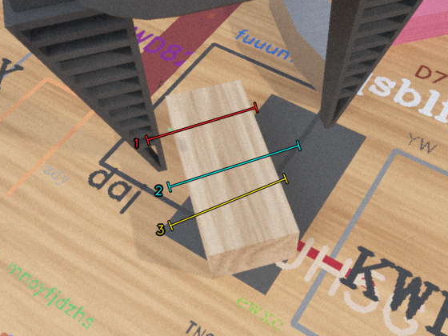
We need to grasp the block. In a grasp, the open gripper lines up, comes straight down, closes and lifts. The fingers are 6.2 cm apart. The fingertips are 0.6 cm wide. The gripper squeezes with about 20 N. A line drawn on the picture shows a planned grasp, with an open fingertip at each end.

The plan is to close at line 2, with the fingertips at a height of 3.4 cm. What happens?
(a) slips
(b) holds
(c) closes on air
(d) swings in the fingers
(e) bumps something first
c
